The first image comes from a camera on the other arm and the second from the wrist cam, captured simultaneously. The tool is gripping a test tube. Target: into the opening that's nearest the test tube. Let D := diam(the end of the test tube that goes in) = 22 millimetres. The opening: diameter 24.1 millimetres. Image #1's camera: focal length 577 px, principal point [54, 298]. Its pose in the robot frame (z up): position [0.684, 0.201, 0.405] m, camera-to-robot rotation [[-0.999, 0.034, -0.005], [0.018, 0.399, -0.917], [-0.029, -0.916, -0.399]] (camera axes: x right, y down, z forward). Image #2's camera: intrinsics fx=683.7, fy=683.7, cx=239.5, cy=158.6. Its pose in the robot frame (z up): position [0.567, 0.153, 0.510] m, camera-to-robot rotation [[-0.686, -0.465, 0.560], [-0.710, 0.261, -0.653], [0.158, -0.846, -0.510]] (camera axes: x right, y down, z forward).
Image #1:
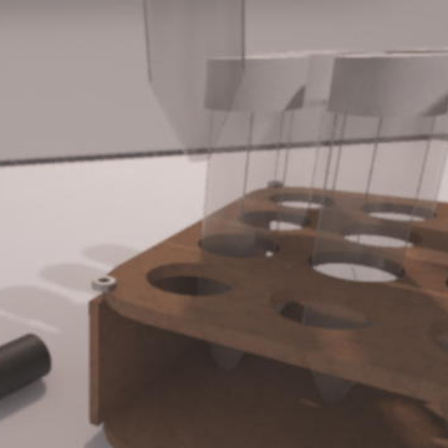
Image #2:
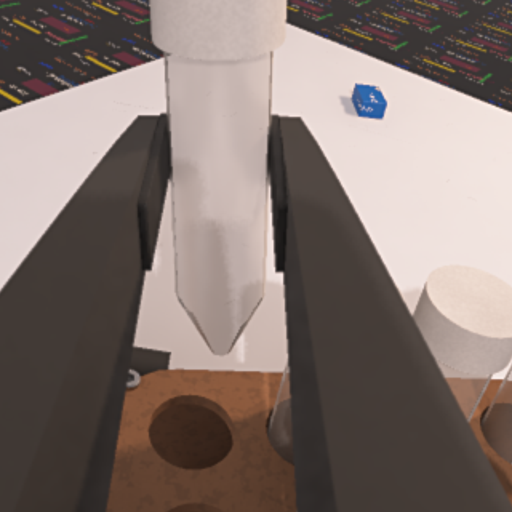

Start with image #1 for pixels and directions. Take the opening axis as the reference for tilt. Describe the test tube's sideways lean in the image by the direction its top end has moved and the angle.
Left, 6°
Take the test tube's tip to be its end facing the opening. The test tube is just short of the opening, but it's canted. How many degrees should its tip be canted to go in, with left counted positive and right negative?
+6°
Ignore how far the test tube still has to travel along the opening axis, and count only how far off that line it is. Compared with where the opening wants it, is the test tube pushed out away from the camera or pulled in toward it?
Pushed out
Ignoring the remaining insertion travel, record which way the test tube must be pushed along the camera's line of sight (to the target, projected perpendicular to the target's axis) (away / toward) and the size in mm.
Toward, 4 mm
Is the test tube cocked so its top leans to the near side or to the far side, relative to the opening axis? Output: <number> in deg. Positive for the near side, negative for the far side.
6
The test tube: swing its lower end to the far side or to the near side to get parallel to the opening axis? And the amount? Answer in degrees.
near side, 6 degrees
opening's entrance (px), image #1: [191, 278]
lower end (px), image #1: [199, 158]
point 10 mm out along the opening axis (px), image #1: [193, 242]
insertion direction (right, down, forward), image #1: [0.03, 0.92, 0.40]
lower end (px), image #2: [221, 348]
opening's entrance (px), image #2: [191, 430]
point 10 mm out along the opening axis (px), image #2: [196, 406]
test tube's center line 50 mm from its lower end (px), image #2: [219, 181]
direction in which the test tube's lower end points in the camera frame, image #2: [-0.01, 0.88, 0.48]
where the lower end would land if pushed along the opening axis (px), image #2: [205, 425]
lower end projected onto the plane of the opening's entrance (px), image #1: [191, 272]
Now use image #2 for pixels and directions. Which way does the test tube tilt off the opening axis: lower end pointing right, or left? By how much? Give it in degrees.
right, 9 degrees
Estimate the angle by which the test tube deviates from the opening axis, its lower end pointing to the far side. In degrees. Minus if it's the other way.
-1
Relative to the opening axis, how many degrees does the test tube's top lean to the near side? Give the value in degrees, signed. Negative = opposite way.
-1
